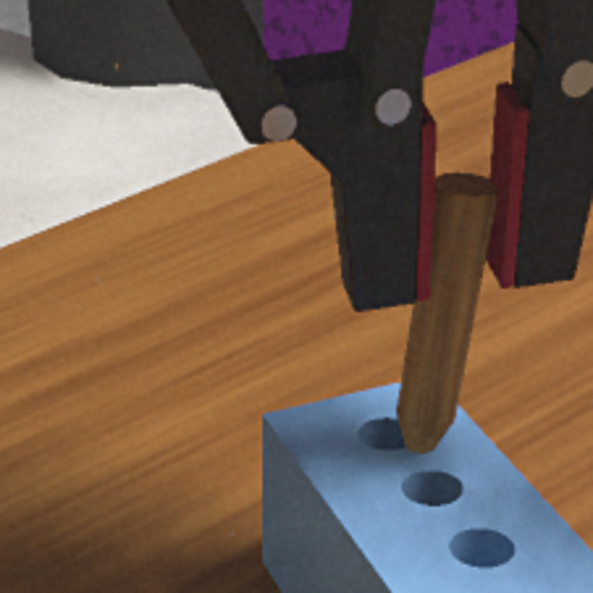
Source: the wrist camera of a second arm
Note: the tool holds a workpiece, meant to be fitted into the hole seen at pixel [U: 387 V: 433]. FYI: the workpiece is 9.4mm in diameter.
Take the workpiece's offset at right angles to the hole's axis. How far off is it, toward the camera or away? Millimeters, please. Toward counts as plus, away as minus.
+6 mm

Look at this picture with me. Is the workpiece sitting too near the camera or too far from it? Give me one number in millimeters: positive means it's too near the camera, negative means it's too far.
+6 mm

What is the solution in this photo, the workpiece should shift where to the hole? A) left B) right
A

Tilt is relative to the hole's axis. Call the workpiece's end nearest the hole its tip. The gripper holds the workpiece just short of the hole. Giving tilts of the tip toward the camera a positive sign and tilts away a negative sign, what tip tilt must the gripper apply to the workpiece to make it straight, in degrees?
-5°

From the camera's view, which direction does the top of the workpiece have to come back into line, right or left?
Left
